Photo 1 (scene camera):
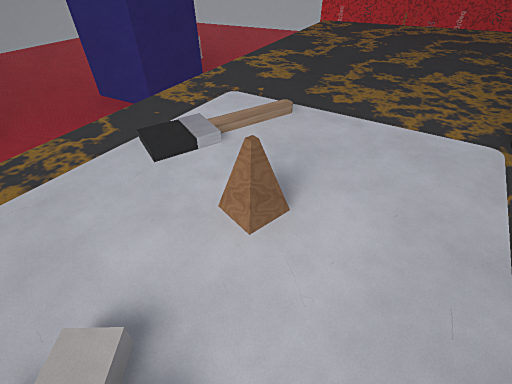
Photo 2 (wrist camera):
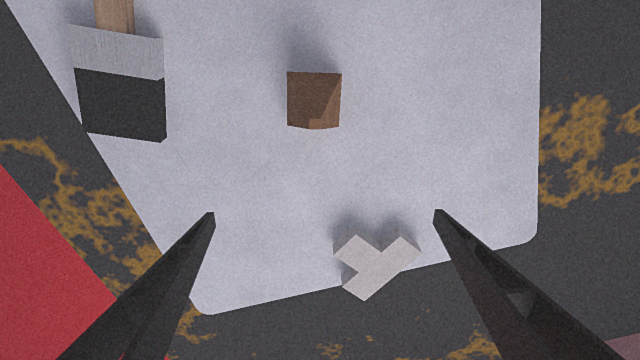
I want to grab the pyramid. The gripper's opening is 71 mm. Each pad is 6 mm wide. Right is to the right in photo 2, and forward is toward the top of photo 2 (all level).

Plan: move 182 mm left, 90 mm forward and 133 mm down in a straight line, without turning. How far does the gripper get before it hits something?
All the way
